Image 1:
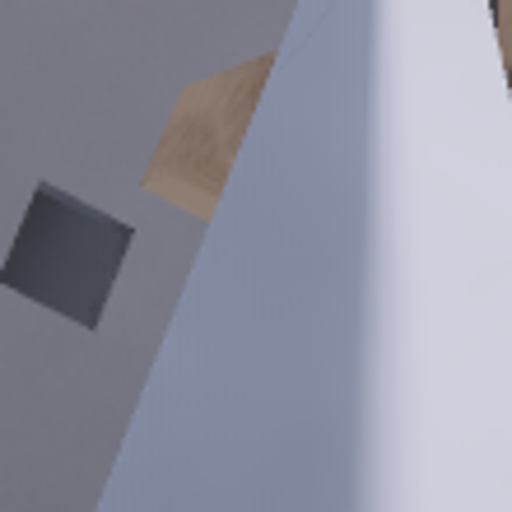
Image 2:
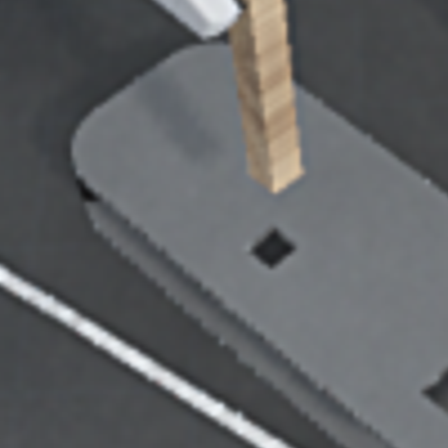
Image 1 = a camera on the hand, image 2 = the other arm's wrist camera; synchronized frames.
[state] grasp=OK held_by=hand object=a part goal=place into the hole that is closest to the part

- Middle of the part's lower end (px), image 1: [209, 161]
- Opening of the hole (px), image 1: [67, 255]
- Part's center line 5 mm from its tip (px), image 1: [235, 152]
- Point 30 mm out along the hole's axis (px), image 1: [254, 187]
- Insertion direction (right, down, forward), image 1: [-0.56, 0.26, 0.79]
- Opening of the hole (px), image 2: [271, 247]
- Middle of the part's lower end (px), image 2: [275, 175]
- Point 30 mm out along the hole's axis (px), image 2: [260, 163]
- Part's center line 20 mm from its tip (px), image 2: [266, 103]
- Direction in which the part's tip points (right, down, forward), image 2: [0.01, 0.69, 0.72]
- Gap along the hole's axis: 25.7 mm
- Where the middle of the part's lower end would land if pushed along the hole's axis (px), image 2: [284, 246]
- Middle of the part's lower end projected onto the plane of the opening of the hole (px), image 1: [52, 221]

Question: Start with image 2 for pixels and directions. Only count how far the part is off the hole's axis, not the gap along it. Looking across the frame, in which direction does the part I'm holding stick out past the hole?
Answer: To the right.

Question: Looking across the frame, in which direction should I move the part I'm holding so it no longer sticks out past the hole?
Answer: To the left.

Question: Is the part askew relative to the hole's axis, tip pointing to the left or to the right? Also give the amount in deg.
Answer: 0°

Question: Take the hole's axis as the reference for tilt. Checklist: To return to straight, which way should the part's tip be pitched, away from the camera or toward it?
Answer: The tip should be pitched 8° away from the camera.

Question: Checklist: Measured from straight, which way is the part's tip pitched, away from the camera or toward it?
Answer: The tip is pitched 8° toward the camera.
